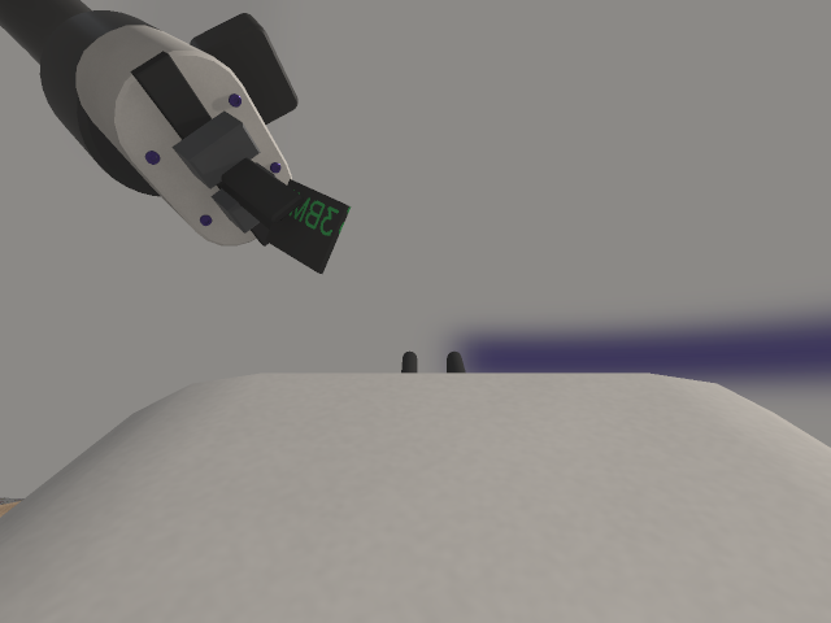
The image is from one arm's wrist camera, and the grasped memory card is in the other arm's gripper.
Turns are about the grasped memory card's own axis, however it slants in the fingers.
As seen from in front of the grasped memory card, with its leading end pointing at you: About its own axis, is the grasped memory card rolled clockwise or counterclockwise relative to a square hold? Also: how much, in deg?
Counterclockwise, 30 deg
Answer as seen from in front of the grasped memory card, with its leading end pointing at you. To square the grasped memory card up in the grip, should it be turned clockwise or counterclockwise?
Clockwise
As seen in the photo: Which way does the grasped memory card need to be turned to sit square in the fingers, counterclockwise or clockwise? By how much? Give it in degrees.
Clockwise, 30 deg
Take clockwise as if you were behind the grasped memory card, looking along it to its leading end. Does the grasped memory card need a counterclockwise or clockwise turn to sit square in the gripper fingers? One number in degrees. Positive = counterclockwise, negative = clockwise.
30
